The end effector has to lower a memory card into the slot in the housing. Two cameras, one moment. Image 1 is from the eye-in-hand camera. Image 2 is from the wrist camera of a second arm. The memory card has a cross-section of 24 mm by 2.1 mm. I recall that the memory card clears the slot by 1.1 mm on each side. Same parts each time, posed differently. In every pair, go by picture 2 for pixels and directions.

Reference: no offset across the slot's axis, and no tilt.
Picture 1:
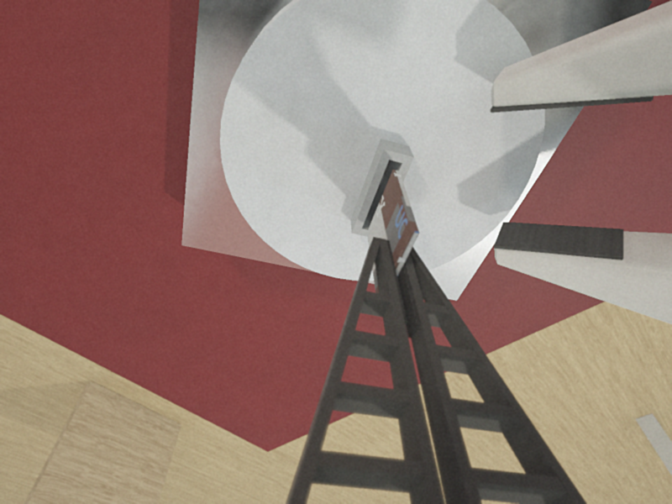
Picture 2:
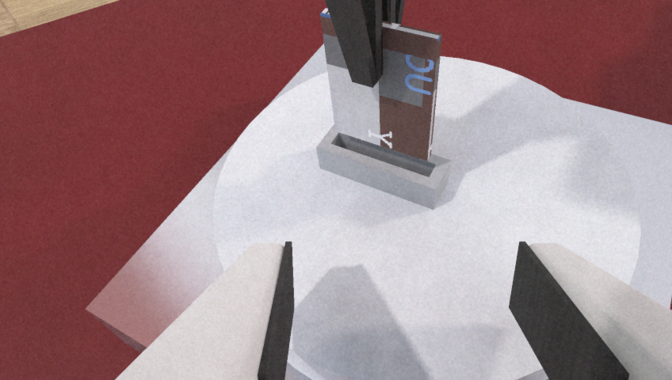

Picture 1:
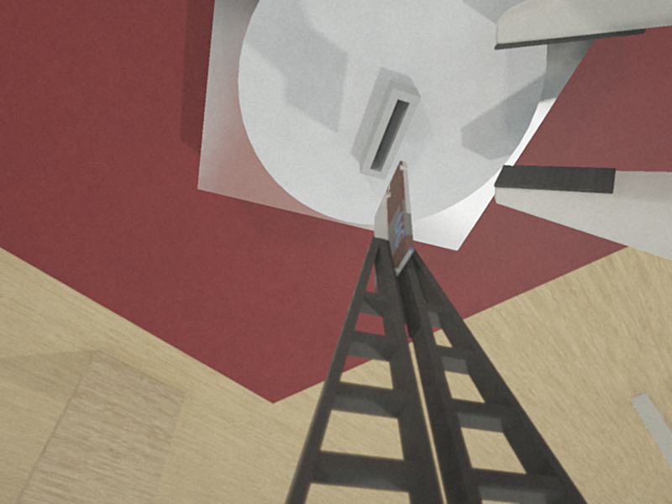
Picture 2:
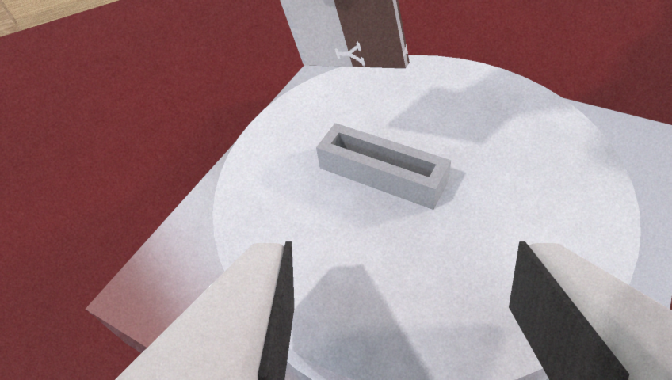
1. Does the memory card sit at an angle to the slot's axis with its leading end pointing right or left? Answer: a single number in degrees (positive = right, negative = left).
10
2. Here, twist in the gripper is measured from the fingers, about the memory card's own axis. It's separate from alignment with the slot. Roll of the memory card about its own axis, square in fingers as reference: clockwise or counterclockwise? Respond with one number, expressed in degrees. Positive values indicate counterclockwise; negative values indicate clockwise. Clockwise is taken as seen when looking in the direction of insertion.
3
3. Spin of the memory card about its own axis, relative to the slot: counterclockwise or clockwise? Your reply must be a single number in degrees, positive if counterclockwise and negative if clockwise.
3
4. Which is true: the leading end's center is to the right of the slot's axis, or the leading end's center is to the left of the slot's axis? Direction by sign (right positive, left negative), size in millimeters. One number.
-5.2
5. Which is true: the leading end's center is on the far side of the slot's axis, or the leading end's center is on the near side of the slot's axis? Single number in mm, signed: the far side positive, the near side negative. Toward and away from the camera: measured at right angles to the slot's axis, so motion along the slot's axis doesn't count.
3.1
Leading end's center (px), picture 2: (354, 64)
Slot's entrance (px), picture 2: (381, 153)
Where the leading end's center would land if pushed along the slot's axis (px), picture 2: (360, 145)
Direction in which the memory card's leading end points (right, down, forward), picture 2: [0.27, 0.68, 0.69]

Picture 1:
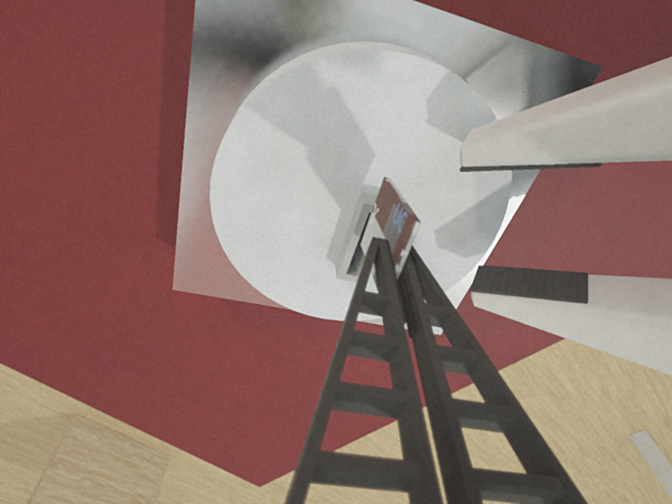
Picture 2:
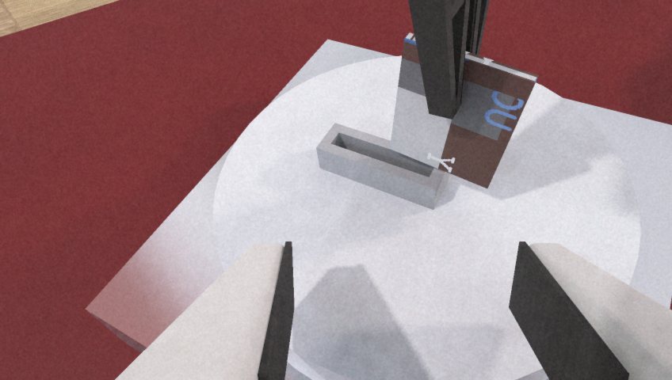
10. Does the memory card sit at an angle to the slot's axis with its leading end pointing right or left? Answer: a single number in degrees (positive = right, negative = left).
-5
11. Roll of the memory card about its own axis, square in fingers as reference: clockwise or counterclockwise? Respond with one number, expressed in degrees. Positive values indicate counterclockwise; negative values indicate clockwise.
0
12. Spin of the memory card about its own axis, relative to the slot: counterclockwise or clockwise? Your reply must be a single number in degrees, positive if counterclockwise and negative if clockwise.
0
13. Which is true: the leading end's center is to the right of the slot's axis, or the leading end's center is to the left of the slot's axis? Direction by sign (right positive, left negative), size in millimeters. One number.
13.4
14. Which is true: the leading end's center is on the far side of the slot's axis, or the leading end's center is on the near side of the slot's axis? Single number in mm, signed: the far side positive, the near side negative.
-4.5
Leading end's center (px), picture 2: (438, 165)
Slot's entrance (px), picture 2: (381, 153)
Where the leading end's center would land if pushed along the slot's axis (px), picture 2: (438, 169)
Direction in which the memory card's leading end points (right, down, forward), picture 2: [0.01, 0.56, 0.83]

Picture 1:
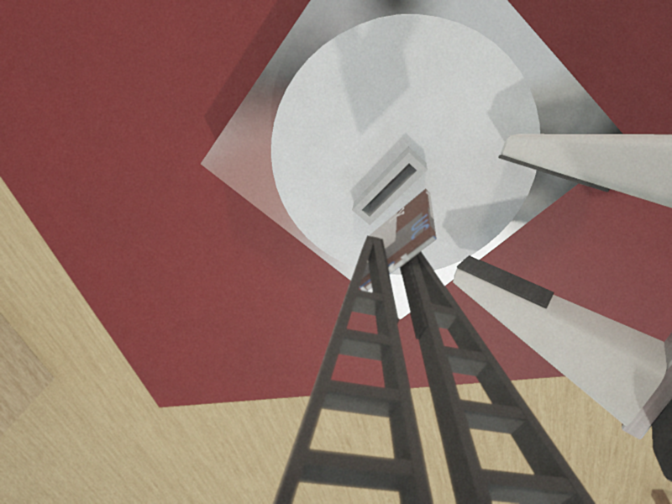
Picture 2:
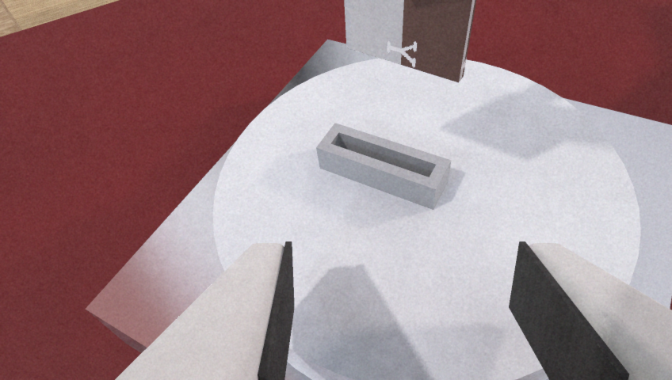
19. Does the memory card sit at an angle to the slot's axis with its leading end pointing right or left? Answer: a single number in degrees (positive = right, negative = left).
-2
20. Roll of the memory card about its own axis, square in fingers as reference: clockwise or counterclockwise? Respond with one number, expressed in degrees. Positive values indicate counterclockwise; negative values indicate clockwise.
-28
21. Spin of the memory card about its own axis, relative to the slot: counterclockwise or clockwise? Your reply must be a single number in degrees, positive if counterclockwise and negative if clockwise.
-4
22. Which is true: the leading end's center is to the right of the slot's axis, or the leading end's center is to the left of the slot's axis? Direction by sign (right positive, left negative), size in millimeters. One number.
4.4
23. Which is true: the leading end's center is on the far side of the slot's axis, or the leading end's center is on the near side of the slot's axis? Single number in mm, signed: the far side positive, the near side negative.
-2.3
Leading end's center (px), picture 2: (402, 62)
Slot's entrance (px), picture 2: (381, 153)
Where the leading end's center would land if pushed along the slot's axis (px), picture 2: (400, 160)
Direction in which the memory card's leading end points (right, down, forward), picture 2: [0.06, 0.65, 0.76]
